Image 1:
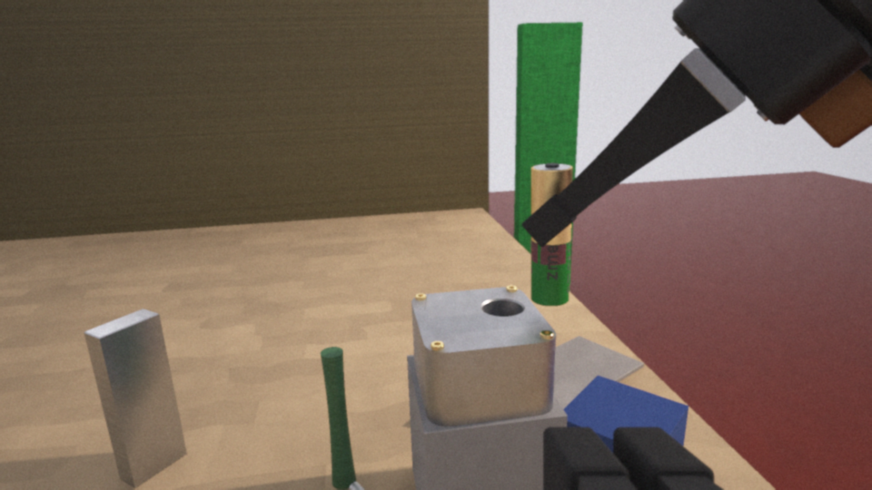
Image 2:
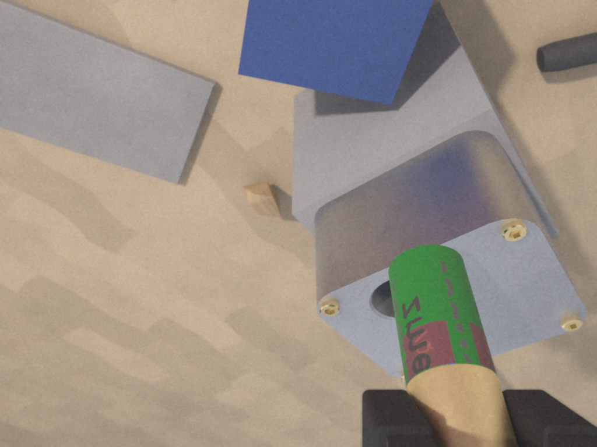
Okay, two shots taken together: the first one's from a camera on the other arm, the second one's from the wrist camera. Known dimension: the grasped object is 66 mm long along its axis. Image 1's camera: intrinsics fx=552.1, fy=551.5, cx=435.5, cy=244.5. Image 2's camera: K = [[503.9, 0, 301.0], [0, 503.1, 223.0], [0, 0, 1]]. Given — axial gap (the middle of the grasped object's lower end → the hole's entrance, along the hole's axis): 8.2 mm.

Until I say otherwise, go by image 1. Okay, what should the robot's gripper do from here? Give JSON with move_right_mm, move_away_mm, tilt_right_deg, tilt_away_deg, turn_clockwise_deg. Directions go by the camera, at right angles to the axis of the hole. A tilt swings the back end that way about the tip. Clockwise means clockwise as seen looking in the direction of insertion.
{"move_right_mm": -23.2, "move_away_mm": 6.8, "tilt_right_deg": 1, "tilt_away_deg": 0, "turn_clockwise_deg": 0}

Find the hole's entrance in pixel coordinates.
(502, 307)

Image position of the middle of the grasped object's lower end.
(549, 299)

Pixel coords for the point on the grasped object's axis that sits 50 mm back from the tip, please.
(551, 199)

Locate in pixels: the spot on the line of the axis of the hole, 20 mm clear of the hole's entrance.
(502, 270)

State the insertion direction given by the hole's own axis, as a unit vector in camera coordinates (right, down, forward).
[0.03, 0.95, 0.31]

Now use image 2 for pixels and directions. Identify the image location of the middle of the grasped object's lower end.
(425, 268)

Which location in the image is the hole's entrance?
(408, 299)

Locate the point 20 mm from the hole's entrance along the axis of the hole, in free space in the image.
(419, 361)

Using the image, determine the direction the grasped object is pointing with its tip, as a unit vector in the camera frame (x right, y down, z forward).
[0.00, -0.72, 0.70]

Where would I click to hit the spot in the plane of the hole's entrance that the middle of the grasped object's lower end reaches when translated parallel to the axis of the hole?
(419, 243)

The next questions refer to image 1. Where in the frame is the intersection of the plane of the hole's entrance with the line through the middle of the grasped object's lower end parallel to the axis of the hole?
(549, 314)
